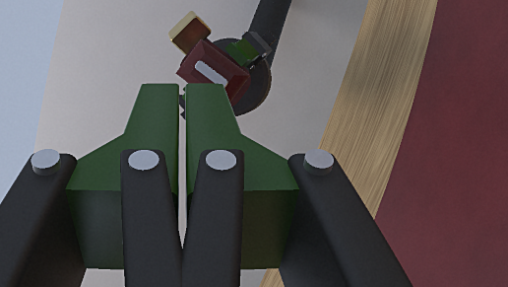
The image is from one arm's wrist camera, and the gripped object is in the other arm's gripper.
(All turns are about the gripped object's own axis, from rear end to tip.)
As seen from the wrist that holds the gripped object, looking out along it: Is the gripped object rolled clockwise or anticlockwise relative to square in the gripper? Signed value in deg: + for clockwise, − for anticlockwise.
10
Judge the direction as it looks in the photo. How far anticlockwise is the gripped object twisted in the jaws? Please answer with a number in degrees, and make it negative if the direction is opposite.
10
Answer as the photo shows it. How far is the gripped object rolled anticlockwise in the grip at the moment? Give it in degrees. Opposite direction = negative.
10
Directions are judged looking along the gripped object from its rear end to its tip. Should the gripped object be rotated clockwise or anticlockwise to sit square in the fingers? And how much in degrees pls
anticlockwise, 10 degrees
